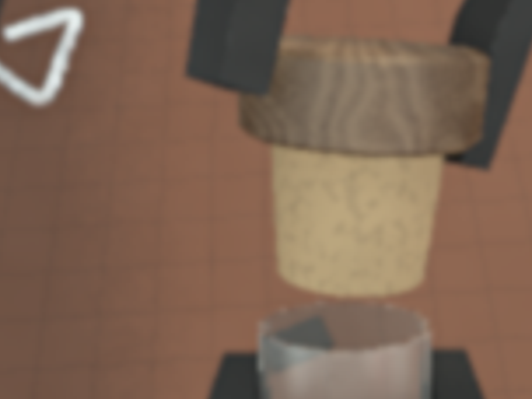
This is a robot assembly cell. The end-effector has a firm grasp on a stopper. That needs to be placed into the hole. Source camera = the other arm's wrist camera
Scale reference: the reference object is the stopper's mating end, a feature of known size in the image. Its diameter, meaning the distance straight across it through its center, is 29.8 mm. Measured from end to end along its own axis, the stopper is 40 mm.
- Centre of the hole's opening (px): (344, 324)

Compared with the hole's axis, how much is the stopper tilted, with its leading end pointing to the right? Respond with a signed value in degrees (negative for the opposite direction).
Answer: -4

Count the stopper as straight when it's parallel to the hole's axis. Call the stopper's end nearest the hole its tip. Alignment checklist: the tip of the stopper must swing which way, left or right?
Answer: right
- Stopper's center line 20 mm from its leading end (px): (356, 162)
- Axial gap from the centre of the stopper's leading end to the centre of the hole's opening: 10.2 mm
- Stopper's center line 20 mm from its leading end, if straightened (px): (349, 160)
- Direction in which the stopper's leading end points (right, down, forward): [-0.05, 0.91, 0.40]
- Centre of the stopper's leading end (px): (350, 270)

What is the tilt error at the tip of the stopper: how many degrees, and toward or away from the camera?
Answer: 6° away from the camera

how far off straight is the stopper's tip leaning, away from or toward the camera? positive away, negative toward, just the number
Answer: +6°
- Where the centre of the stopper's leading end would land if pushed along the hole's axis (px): (350, 322)

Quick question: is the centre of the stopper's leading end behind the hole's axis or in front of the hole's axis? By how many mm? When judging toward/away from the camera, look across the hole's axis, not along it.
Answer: Unclear from this view: probably between 2.0 mm in front and 8.0 mm behind. I'd look again from closer, or from another side.
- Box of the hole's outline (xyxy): [265, 302, 424, 349]
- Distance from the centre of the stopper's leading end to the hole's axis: 1.6 mm
